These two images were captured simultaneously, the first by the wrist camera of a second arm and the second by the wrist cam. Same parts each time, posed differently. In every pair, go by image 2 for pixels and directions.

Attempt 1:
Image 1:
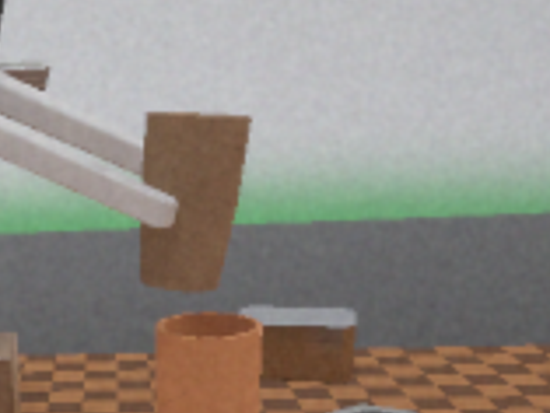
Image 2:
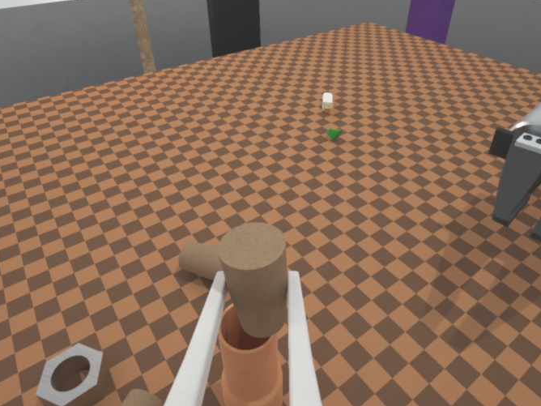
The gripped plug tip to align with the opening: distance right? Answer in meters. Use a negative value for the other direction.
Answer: -0.0074
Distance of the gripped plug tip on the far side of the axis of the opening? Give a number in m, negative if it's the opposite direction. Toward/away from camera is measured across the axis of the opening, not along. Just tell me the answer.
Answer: -0.0054
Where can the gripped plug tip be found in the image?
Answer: [263, 317]
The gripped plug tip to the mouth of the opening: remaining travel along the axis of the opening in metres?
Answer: 0.0127 m

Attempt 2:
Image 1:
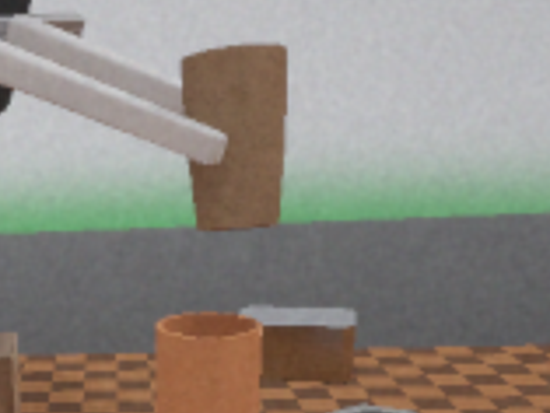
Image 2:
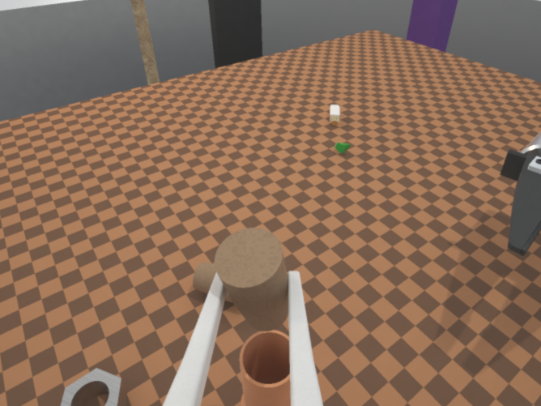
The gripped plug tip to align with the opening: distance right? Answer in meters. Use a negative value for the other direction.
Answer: 0.0001
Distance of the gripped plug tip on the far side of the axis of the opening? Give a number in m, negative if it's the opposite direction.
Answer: 0.0076
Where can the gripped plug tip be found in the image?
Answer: [267, 309]
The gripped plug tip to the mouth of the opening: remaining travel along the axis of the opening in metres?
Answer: 0.0269 m

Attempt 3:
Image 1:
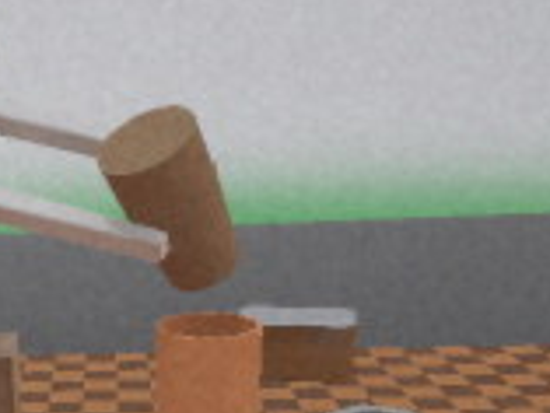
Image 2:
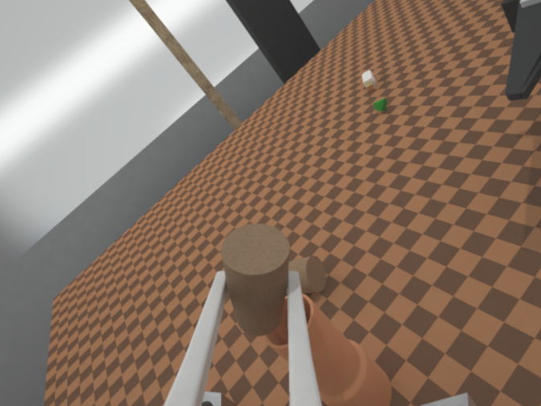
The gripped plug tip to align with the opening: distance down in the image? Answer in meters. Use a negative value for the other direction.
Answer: -0.0073
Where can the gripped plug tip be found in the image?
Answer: [259, 314]
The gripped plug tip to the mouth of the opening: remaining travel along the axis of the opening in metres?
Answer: 0.0152 m
